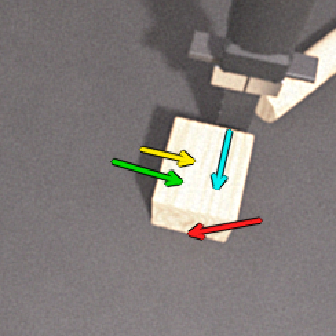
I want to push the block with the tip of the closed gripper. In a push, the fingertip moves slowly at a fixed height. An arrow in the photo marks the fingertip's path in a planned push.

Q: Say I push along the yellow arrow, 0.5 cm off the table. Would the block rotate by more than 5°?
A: Yes.
